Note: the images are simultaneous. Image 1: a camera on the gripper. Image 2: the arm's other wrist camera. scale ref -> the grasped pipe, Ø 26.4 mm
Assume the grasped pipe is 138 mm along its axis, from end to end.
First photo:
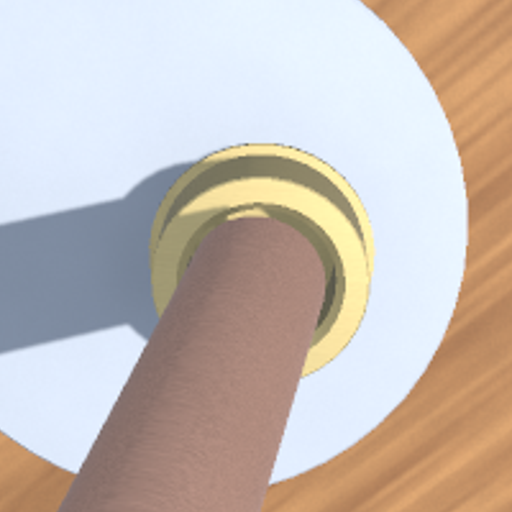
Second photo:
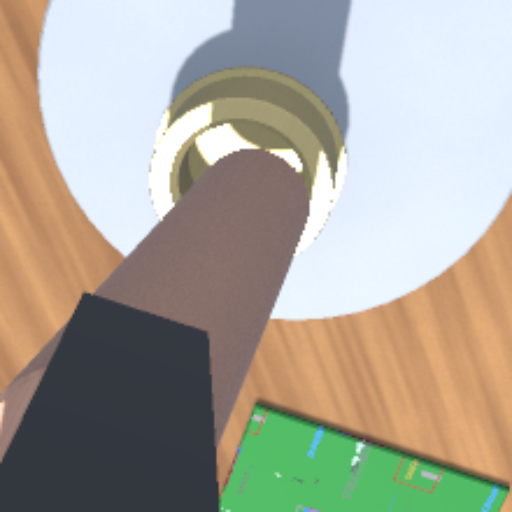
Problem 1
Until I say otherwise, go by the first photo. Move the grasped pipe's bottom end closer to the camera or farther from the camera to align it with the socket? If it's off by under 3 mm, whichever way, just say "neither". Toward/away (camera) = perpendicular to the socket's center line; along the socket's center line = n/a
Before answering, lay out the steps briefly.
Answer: The first photo: tip at [258, 280], socket at [260, 285]
The second photo: tip at [252, 205], socket at [240, 187]
Let g be the gap along the axis, d the offset away from the first photo's camera, and s the offset to the right in the first photo
s ≈ -0.5 mm
In the first photo it looks -0.9 mm out along the axis: 0.34 g + 0.94 d = -0.9
In the second photo it looks 3.0 mm out along the axis: 0.39 g - 0.08 d + 0.92 s = 3.0
Solving: g = 8.1 mm, d = -3.9 mm
Answer: farther
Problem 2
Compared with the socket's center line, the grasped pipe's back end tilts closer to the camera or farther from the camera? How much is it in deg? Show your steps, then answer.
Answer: Tip at [258, 280]
50 mm back along its center line: [206, 407]
If it were straight, that would be at [253, 387]
The difference has a component of 24.7 px farther from the camera
At about 5.69 px/mm, that's 24.7 / 5.69 = 4.3 mm
Its back end leans asin(4.3 / 50) = 5° that way, so its tip points closer to the camera
Answer: 5° farther
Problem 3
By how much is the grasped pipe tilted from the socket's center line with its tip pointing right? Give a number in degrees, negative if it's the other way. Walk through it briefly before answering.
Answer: Tip at [258, 280]
50 mm back along its center line: [206, 407]
If it were straight, that would be at [253, 387]
The difference has a component of 46.5 px left
At about 6.25 px/mm, that's 46.5 / 6.25 = 7.4 mm
Its back end leans asin(7.4 / 50) = 9° that way, so its tip points right
Answer: 9
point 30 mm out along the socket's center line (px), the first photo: [258, 342]
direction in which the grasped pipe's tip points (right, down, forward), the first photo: [0.15, -0.54, 0.83]
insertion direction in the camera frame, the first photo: [0.00, -0.48, 0.88]
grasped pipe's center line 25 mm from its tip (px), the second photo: [235, 231]
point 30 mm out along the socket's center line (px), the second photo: [222, 239]
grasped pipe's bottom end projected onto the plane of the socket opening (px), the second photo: [256, 191]
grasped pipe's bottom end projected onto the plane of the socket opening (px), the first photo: [258, 267]
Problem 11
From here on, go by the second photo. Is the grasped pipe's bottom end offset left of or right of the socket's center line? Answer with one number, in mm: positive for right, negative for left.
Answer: 3.9
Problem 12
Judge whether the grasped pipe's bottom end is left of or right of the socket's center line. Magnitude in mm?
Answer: 3.9 mm right
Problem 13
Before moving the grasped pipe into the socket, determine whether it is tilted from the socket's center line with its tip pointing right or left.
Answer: right
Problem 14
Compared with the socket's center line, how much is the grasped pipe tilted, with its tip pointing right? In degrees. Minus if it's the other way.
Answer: 4
